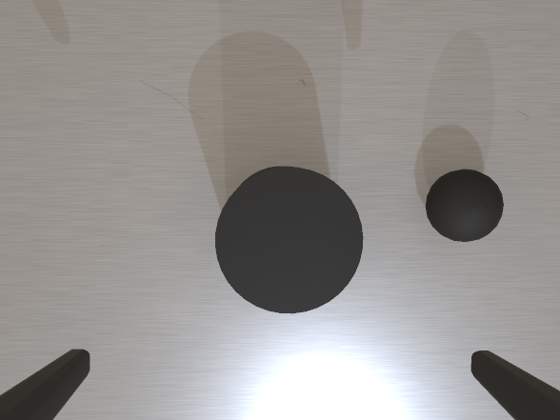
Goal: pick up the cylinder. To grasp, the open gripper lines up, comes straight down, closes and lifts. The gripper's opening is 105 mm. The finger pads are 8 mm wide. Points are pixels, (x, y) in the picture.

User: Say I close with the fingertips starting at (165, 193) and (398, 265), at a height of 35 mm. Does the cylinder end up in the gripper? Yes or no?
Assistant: Yes
